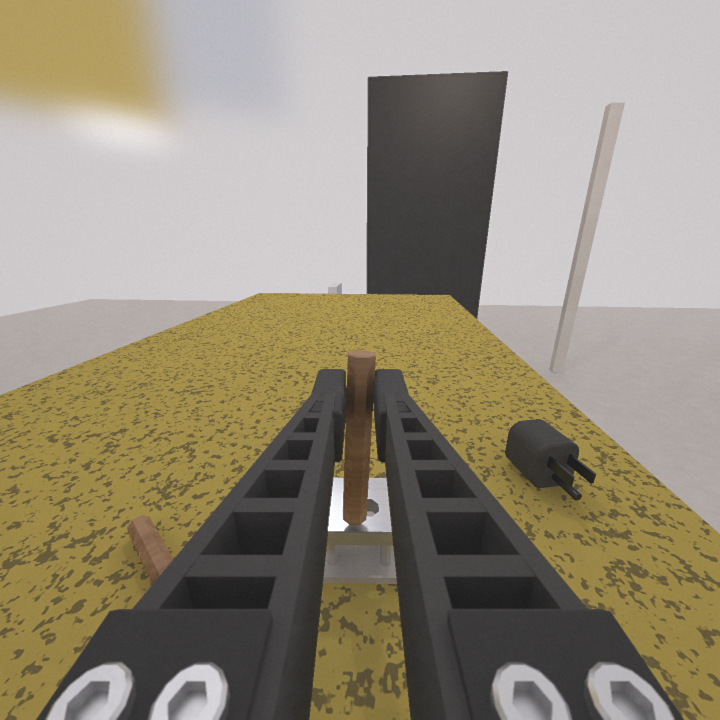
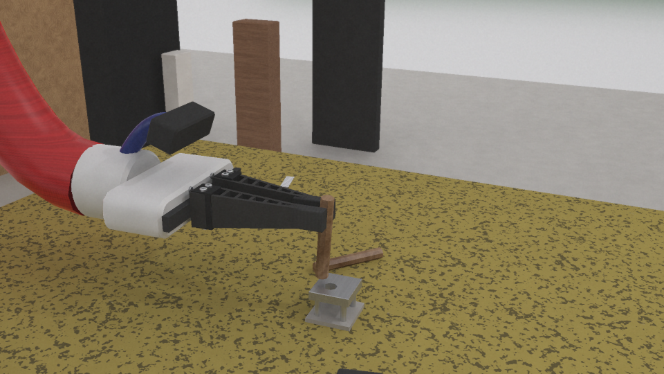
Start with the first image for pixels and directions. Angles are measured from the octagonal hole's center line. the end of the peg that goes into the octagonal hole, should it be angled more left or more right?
right
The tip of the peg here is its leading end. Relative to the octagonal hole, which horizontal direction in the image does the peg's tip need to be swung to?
Right
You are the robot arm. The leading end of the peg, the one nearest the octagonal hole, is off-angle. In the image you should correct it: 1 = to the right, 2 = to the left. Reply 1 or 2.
1
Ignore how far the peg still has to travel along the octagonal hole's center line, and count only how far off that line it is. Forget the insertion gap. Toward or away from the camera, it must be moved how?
Away from the camera
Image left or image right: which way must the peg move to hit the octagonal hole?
Image right
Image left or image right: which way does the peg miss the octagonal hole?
Image left
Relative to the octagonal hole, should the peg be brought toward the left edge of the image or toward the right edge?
It should be brought toward the right edge.
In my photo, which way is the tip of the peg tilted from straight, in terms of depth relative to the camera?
Toward the camera
